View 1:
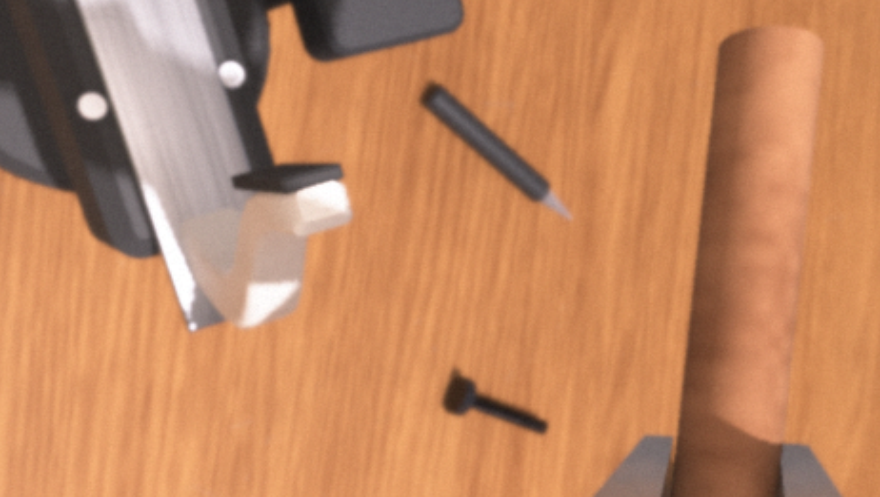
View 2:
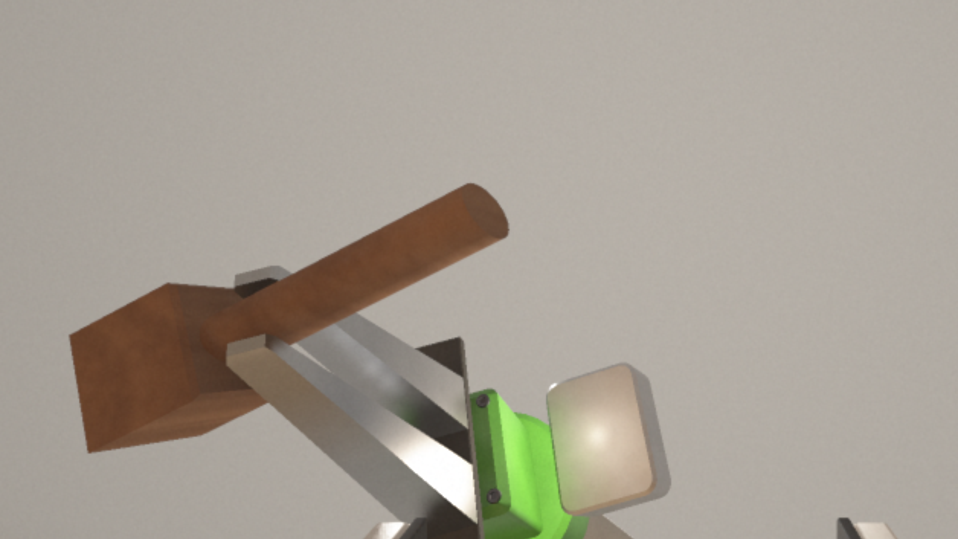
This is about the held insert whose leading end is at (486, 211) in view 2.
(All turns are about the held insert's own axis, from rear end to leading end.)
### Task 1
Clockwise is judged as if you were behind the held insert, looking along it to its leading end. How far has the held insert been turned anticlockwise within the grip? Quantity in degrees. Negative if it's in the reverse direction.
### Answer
-18.1
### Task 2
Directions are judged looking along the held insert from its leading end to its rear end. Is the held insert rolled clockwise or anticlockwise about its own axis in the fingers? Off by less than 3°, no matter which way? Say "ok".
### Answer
anticlockwise
